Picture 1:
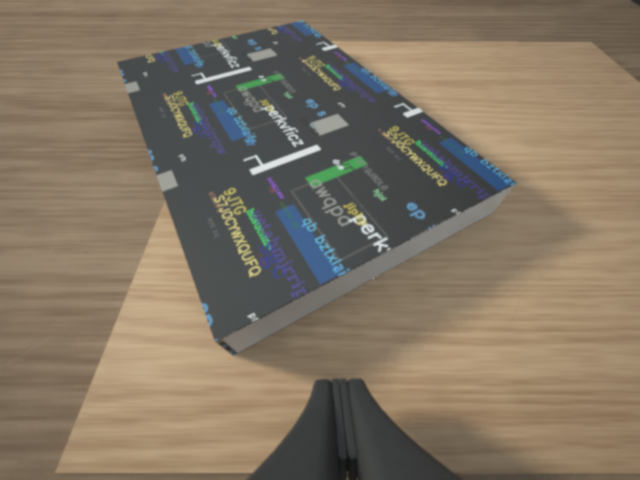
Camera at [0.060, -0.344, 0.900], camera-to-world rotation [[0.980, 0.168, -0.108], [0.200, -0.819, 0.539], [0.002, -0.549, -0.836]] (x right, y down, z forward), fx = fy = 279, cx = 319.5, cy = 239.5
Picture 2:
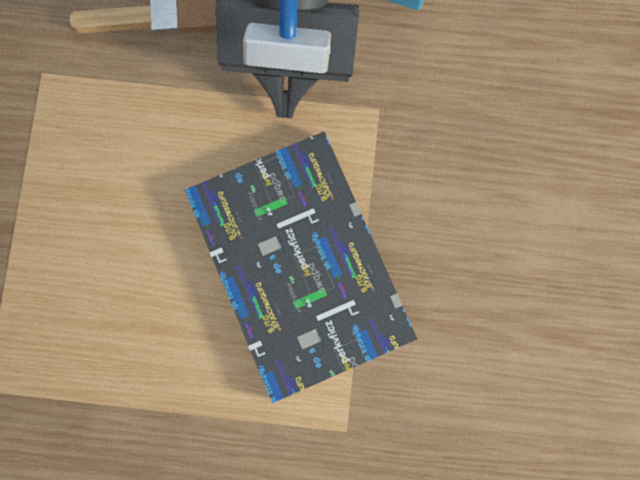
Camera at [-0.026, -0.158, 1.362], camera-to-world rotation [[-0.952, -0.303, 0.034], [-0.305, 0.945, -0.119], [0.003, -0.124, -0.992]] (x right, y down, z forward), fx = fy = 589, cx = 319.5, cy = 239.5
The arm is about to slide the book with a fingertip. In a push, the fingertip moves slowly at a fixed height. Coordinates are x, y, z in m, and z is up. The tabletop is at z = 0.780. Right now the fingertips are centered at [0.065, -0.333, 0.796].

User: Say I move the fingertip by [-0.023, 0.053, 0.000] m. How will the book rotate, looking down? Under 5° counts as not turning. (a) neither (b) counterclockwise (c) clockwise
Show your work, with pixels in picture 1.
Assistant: The push goes from [339, 387] to [306, 243].
In picture 1, it goes mostly up.
The center of mass is at [280, 128]. Projected to the push's height, it's at [279, 122].
The push's line passes through the center of mass.
Pushing up, through the center of mass, slides it with almost no turn.
Answer: a

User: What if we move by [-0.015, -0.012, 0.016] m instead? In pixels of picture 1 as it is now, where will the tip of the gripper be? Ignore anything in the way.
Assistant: [279, 416]

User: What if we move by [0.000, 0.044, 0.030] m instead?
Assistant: [366, 230]

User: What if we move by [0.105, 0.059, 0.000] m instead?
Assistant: [618, 283]
